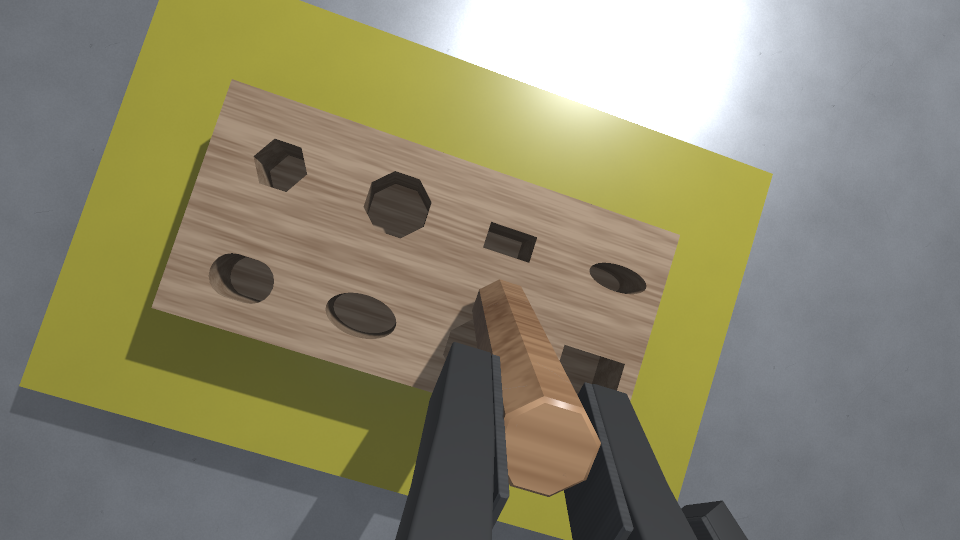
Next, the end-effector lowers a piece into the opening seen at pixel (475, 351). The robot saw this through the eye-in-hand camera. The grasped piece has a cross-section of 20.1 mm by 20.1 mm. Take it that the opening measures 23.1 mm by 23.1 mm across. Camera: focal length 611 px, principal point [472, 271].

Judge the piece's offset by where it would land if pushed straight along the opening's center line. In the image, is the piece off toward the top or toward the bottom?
Top
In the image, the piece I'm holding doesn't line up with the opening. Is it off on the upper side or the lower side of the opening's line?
upper
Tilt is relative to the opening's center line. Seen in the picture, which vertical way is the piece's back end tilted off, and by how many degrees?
Down, 12.9°
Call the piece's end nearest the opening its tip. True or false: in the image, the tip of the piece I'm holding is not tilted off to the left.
True
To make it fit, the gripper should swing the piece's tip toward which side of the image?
Left
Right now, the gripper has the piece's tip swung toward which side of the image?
Right
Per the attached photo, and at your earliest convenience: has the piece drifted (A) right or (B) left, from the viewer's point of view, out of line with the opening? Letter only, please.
A
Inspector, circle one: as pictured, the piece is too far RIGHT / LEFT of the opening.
Right
